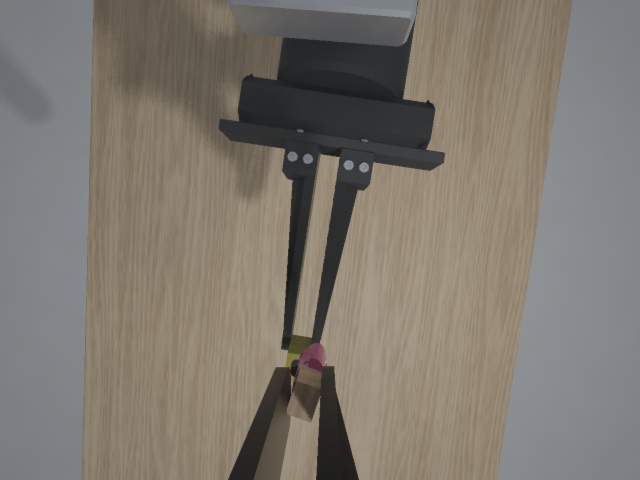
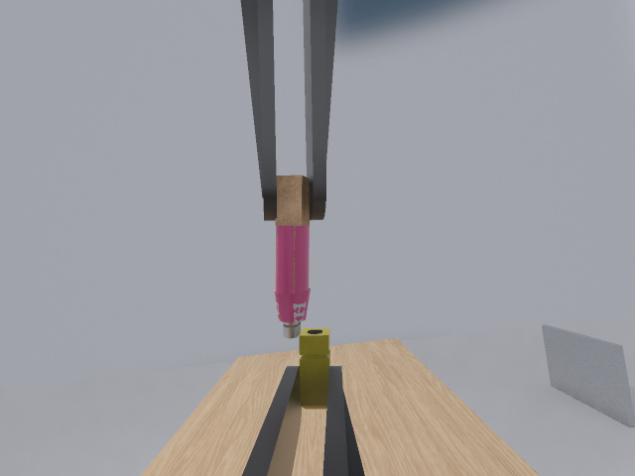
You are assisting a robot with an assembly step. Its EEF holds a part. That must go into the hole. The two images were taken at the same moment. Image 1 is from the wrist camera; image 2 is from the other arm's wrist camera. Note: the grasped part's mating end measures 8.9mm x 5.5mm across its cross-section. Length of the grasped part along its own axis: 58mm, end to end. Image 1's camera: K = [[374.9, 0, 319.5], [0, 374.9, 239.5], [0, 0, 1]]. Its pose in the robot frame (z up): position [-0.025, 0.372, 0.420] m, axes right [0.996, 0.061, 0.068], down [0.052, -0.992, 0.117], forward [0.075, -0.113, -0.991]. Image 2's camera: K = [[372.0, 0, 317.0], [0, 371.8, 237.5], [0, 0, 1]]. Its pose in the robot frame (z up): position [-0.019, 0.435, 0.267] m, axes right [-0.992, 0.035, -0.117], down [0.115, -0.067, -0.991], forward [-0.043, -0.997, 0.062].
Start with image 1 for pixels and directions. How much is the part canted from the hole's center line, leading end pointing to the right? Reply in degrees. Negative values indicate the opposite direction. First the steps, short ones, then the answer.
Leading end at (314, 353)
50 mm back along its center line: (305, 392)
If it were straight, that would be at (309, 408)
The difference has a component of 6.0 px to the left
At about 2.73 px/mm, that's 6.0 / 2.73 = 2.2 mm
Its rear end leans asin(2.2 / 50) = 3° that way, so its leading end points to the right
So: 3
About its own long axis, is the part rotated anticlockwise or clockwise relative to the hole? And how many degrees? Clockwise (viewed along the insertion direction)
10° clockwise
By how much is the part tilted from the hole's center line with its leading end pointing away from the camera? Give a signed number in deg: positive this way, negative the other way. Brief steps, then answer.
If it were straight, the part would be seen about 23° from end-on
It's seen about 16° from end-on
Its rear end leans 23 - 16 = 7° nearer to the camera, so its leading end points further from the camera
So: 7
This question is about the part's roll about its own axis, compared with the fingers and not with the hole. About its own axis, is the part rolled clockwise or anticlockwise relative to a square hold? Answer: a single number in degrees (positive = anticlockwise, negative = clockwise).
-20
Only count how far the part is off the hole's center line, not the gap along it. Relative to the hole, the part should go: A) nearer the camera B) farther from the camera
B
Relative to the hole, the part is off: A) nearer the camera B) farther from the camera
A
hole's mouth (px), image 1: (296, 368)
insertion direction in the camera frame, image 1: [0.03, -0.10, 0.99]
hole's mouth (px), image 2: (315, 331)
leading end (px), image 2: (292, 334)
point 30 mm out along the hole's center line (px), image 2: (313, 255)
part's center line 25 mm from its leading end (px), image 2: (292, 267)
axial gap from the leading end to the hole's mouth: 0.8 mm
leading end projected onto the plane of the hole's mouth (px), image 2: (292, 336)
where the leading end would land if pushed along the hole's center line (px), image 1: (314, 352)
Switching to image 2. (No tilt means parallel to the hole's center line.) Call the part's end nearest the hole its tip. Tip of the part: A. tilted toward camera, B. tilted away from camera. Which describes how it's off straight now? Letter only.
B
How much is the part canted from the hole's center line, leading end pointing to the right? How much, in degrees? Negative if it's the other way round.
-2
